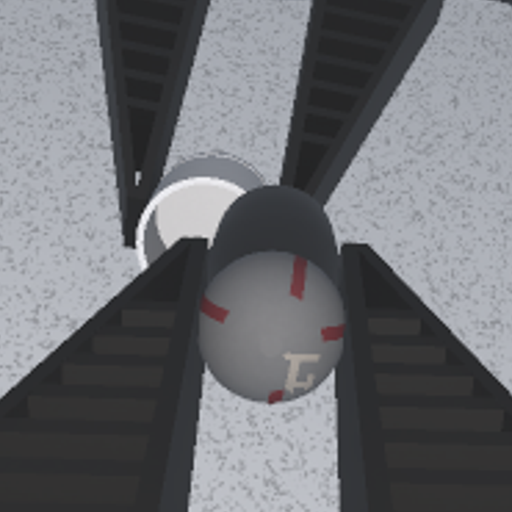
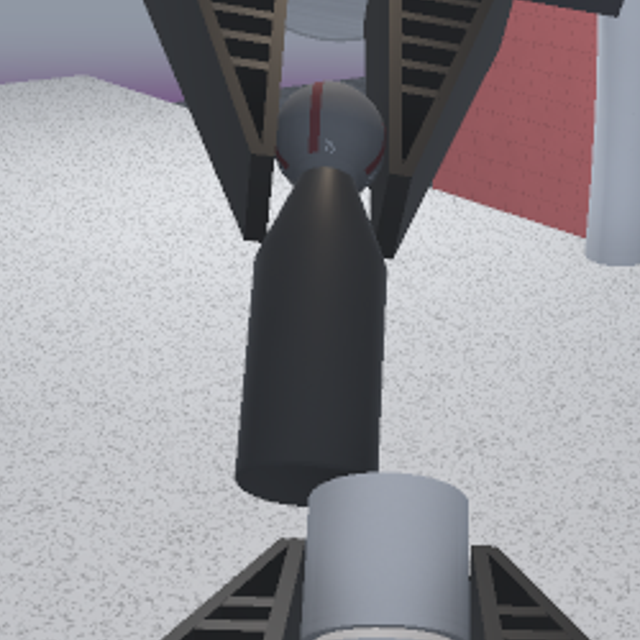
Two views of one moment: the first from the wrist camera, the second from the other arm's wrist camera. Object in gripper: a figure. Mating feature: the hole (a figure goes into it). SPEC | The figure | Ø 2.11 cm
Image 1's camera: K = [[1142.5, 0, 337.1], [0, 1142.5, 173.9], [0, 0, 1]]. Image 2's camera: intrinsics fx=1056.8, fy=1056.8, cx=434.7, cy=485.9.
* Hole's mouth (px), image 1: (204, 243)
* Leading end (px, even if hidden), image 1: (275, 243)
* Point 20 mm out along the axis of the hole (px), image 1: (195, 274)
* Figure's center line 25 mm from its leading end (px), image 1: (274, 270)
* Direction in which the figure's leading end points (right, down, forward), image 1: [-0.05, -0.11, 0.99]
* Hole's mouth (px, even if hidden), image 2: (389, 503)
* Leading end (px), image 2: (306, 487)
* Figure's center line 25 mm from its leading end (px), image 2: (316, 335)
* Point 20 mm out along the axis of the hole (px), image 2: (392, 386)
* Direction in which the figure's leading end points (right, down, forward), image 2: [-0.03, 0.95, -0.31]
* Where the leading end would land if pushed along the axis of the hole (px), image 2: (305, 494)
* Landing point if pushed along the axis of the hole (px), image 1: (275, 241)
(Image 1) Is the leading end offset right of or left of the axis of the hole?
Right
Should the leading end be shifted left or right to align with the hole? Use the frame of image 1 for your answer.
Left
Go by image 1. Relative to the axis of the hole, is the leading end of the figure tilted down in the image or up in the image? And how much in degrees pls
5° down
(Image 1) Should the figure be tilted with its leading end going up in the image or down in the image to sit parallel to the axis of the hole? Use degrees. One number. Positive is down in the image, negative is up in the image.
-5
